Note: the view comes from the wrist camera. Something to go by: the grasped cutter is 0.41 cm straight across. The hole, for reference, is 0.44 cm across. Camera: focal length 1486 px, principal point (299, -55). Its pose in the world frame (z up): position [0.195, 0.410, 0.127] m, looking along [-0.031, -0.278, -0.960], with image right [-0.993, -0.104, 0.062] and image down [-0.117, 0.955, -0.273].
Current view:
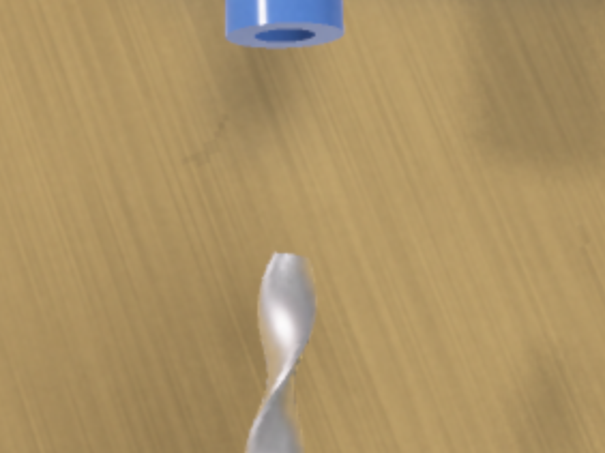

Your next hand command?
Swing the grasped cutter's rear end 7 degrees to the right, pivoting on its leading end. Shift the grasped cutter 1 mm nearer to the camera. Then slide it straight in.
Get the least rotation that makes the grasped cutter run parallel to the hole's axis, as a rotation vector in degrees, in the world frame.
[0, 0, 7]
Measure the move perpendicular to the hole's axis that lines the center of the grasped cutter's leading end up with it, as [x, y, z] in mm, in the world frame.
[0.0, 0.0, 0.8]
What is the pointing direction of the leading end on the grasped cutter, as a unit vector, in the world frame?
[0.02, -1.00, 0.00]
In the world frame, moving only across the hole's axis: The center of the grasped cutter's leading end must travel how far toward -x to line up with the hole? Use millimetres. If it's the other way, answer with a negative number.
0
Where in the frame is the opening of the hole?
(285, 35)
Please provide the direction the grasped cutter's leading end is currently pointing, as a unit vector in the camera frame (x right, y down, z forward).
[0.08, -0.96, 0.28]
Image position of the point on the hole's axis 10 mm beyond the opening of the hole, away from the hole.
(289, 175)
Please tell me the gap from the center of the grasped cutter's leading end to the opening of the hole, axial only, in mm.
15
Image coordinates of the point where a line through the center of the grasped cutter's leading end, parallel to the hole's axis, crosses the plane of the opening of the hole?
(284, 38)
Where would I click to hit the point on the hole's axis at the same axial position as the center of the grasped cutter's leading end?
(292, 255)
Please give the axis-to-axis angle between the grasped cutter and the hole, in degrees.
7
